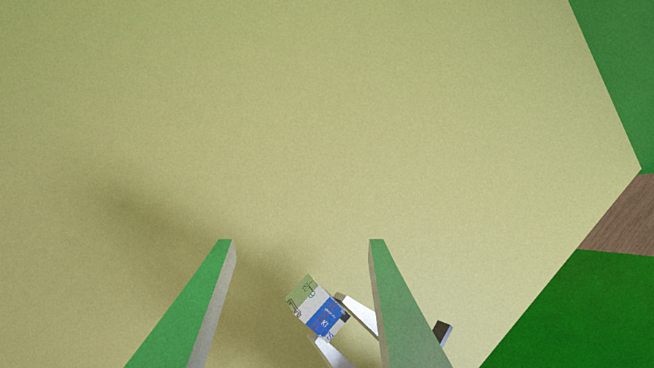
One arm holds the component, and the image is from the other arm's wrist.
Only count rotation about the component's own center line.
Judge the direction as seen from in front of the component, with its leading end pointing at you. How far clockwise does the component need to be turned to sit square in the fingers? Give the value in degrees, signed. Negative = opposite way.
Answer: -13

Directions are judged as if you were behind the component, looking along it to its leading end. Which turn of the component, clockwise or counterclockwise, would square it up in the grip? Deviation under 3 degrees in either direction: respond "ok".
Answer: clockwise

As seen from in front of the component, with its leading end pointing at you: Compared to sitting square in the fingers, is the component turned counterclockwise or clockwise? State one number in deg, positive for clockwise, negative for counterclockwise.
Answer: +13

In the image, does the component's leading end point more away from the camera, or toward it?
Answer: toward

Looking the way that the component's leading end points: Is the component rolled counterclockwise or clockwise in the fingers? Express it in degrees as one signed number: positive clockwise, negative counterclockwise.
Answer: -13
